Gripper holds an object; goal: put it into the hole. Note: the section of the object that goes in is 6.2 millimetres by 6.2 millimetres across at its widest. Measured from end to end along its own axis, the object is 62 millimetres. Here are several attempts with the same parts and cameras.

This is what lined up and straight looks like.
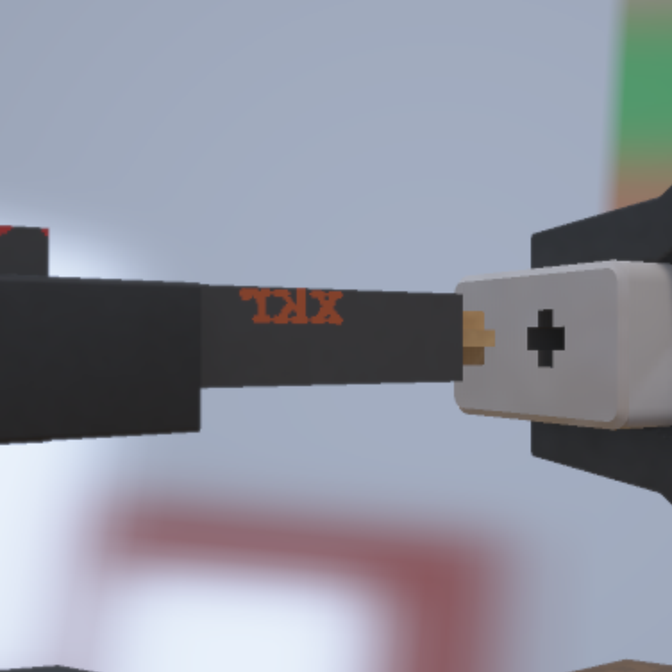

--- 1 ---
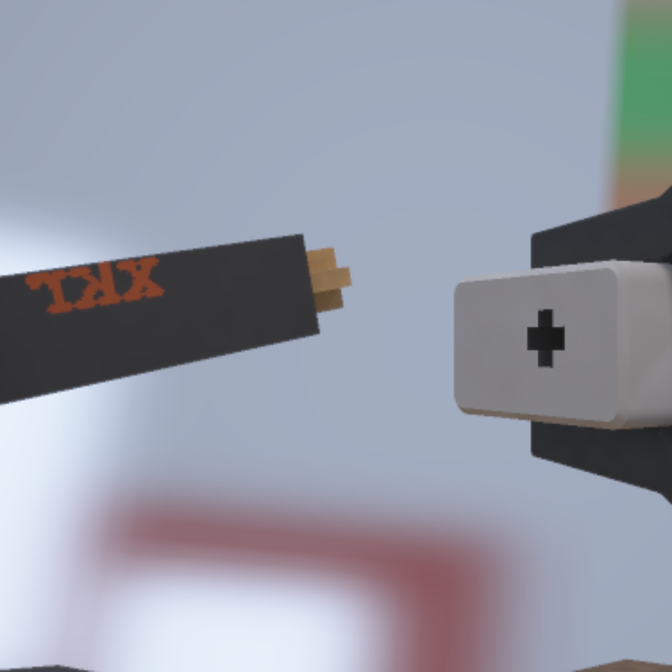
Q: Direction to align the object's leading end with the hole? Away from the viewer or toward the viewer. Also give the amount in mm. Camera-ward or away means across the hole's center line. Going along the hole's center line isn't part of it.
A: away, 3 mm
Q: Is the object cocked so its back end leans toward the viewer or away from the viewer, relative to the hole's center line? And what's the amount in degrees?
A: toward, 8 deg
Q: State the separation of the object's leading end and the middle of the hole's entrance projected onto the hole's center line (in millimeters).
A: 30 mm

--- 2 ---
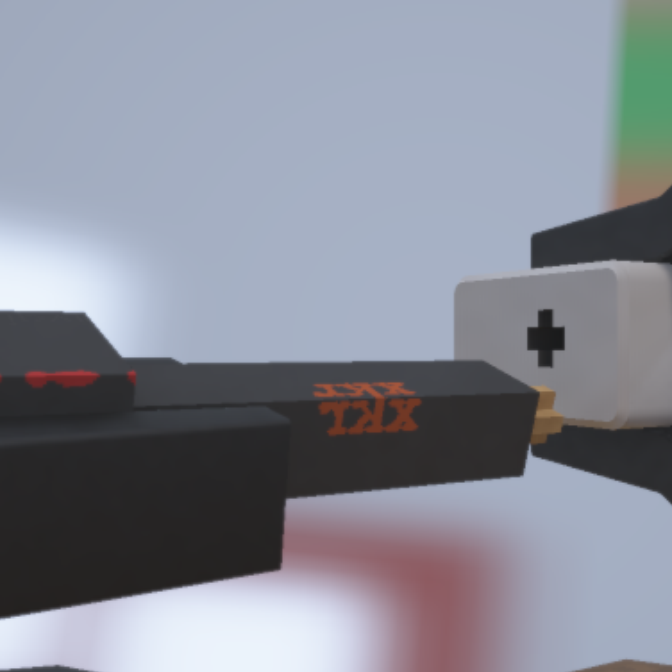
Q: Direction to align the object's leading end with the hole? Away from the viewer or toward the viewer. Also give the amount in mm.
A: away, 6 mm
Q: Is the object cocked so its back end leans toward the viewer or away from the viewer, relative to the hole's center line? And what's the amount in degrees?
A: 0 deg
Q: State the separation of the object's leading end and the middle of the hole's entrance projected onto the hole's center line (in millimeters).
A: 5 mm
